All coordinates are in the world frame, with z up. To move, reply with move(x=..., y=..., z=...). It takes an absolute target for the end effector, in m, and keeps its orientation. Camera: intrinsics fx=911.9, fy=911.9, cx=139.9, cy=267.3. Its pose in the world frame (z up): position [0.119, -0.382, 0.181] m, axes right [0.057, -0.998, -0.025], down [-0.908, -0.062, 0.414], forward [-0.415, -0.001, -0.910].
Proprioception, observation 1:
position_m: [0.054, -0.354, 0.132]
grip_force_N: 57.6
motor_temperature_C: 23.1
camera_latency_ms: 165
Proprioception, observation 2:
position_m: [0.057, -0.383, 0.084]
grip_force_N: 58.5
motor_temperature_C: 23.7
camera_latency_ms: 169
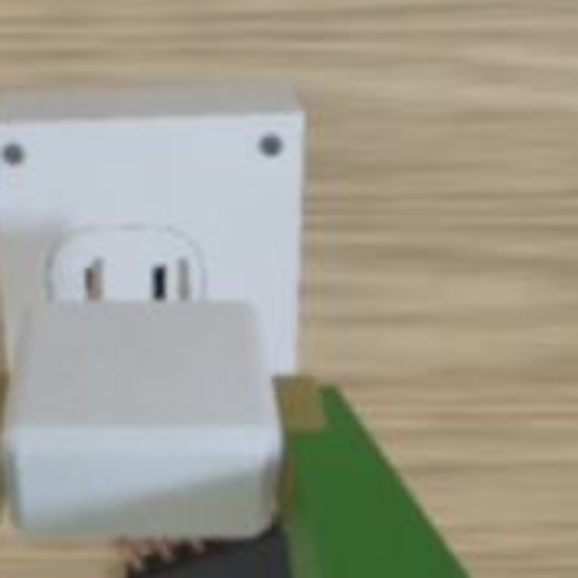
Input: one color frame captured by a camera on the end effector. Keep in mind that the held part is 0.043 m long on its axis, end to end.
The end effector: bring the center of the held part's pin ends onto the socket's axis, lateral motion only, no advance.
move(x=0.040, y=-0.380, z=0.084)
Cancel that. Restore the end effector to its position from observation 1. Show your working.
Now at [0.057, -0.383, 0.084]
Move by [-0.003, 0.029, 0.048]
x: 0.057 - 0.003 = 0.054
y: -0.383 + 0.029 = -0.354
z: 0.084 + 0.048 = 0.132
Answer: move(x=0.054, y=-0.354, z=0.132)
